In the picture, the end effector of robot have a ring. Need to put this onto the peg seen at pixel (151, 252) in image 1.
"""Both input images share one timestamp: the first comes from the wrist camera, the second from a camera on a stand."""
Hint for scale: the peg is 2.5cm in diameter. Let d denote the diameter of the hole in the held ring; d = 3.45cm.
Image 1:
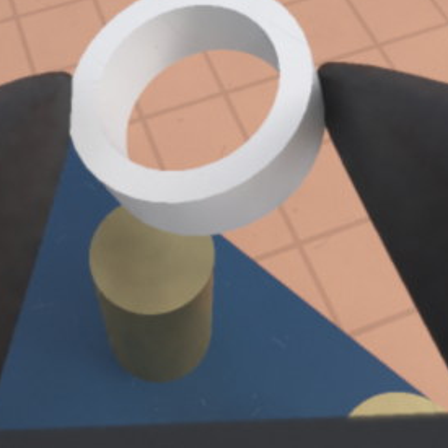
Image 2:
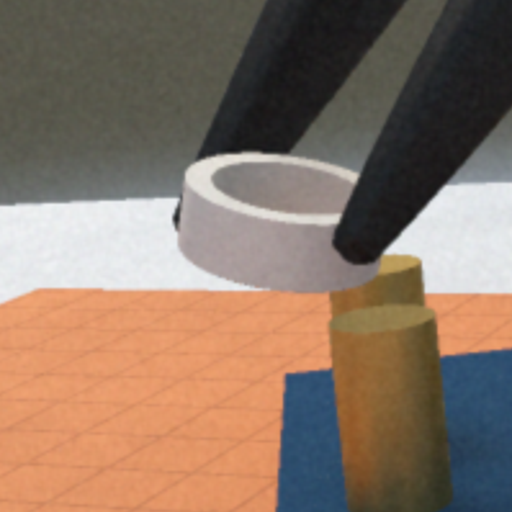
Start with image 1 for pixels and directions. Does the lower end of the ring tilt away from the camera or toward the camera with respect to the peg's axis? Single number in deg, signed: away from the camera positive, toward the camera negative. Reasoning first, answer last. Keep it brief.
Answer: Lower end at (208, 124)
10 mm back along its center line: (194, 99)
If it were straight, that would be at (209, 94)
The difference has a component of 2.9 px toward the camera
At about 4.41 px/mm, that's 2.9 / 4.41 = 0.7 mm
Its back end leans asin(0.7 / 10) = 4° that way, so its lower end points away from the camera
So: 4

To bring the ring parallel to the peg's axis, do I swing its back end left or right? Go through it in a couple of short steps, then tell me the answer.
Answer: Lower end at (208, 124)
10 mm back along its center line: (194, 99)
If it were straight, that would be at (209, 94)
The difference has a component of 15.0 px left
At about 5.39 px/mm, that's 15.0 / 5.39 = 2.8 mm
Its back end leans asin(2.8 / 10) = 16° that way, so its lower end points right
So: Right

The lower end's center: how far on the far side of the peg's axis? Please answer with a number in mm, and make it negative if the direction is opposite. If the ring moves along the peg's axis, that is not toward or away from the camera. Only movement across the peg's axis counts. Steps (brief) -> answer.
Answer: Image 1: lower end at (208, 124), peg at (151, 252)
Image 2: lower end at (279, 253), peg at (381, 318)
Let g be the gap along the axis, d the offset away from image 1's camera, and s the offset to the right in image 1
s ≈ 12.1 mm
In image 1 it looks 23.0 mm out along the axis: 0.41 g + 0.91 d - 0.08 s = 23.0
In image 2 it looks 16.9 mm out along the axis: 0.97 g - 0.17 d + 0.17 s = 16.9
Solving: g = 18.5 mm, d = 18.0 mm
So: 18.0

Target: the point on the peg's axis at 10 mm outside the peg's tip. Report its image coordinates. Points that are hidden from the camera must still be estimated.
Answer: (149, 230)

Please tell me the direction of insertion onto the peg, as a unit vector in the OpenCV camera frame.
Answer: [0.01, 0.61, 0.79]

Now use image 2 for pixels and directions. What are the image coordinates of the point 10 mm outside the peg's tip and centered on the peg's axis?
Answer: (377, 276)

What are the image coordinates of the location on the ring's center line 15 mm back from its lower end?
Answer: (288, 191)

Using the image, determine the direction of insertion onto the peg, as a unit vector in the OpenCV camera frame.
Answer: [0.08, 0.98, 0.19]

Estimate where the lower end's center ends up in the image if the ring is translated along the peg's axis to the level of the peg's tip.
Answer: (288, 332)

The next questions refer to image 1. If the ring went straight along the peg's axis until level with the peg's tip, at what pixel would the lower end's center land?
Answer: (207, 171)
